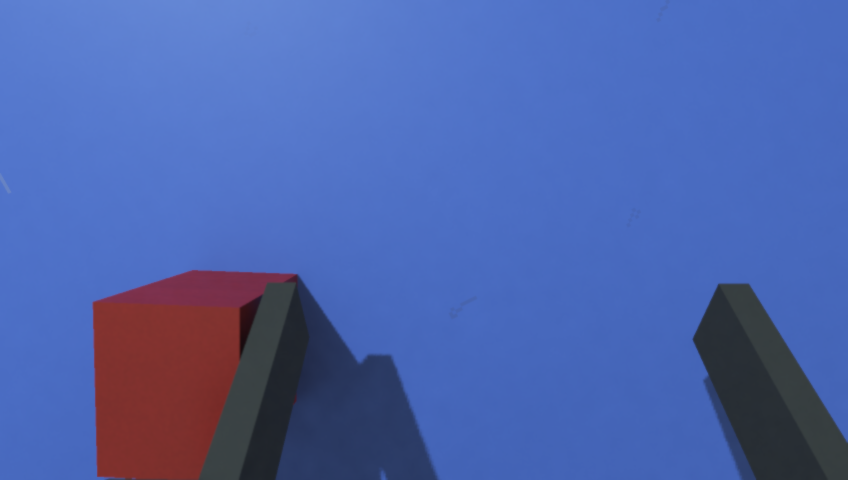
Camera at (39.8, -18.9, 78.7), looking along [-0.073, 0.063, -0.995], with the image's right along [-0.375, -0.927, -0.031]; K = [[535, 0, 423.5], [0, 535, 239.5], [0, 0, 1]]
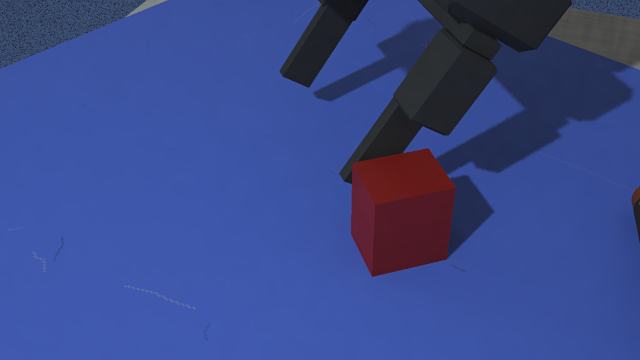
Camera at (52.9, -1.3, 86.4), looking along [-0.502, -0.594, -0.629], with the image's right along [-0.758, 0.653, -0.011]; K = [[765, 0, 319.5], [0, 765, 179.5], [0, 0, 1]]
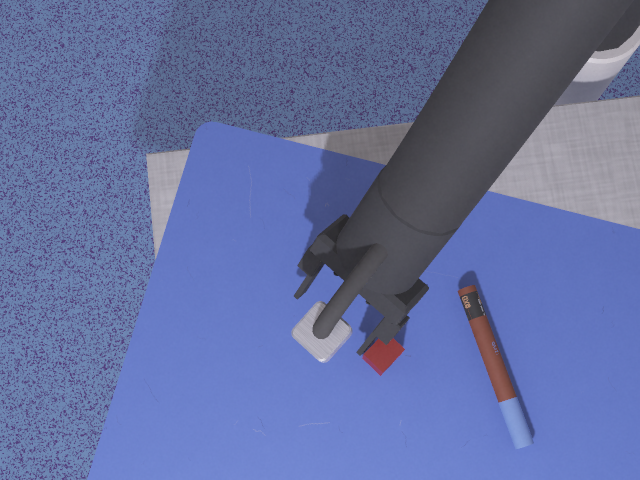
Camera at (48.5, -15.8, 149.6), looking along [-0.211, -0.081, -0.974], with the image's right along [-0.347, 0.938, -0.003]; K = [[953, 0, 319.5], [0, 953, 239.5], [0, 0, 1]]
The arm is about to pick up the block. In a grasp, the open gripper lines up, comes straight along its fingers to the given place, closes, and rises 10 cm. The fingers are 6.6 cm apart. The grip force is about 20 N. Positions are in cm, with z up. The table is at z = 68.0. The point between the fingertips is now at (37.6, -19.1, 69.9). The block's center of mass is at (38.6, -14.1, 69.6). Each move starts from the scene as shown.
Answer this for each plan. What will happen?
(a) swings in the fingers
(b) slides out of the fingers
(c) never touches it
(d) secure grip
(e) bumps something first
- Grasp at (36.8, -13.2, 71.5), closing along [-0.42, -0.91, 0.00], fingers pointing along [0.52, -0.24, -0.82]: c
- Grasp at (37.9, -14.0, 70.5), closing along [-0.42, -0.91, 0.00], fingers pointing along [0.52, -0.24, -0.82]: d
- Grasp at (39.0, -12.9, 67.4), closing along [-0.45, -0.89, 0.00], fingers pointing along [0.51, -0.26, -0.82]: e
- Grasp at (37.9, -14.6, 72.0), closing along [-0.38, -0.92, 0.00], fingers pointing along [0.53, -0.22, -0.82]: c
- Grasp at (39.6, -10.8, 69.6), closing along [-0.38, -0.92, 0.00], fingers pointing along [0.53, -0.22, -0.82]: e
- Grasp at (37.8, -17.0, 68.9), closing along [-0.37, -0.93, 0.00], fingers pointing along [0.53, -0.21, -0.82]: e
